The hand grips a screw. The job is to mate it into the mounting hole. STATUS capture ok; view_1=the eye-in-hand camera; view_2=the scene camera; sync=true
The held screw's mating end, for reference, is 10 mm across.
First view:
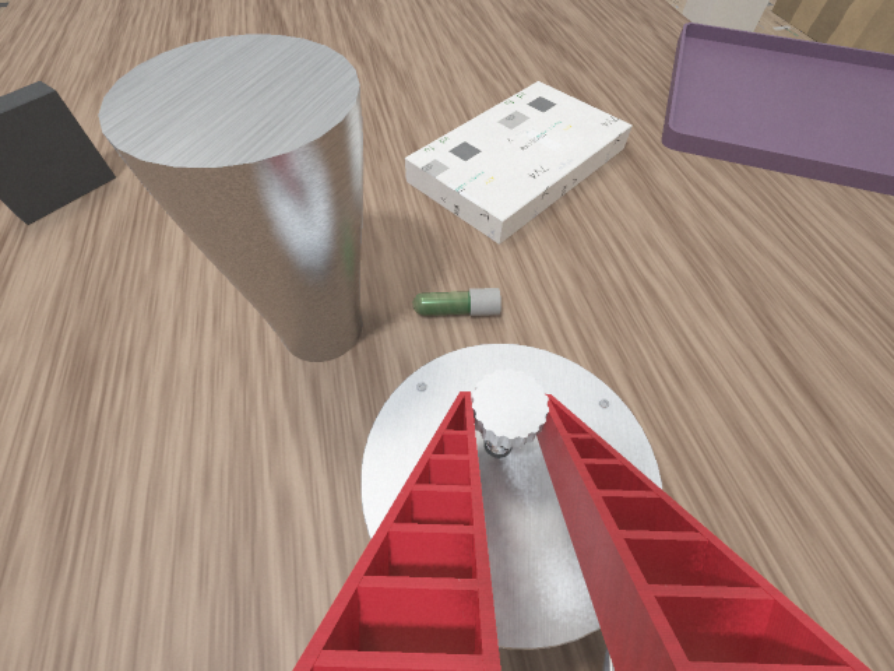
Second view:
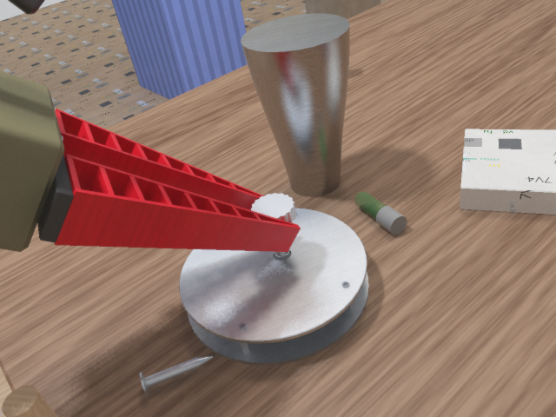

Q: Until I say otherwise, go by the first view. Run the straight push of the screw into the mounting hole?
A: Yes. It's lined up and straight, so guide it straight in.
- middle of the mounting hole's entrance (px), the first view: [498, 444]
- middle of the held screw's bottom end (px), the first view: [498, 441]
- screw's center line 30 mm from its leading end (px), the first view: [508, 407]
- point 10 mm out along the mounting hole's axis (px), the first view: [501, 433]
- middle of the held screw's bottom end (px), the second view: [281, 251]
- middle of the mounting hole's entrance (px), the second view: [282, 254]
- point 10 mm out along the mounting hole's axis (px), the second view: [279, 241]
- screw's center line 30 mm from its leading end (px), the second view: [273, 210]
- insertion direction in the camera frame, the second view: [0.16, 0.80, 0.58]
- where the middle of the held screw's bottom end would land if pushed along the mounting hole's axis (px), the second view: [282, 254]
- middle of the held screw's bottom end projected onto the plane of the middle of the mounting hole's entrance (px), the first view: [498, 443]
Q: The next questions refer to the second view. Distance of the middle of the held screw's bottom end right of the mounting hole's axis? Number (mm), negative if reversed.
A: 0.0
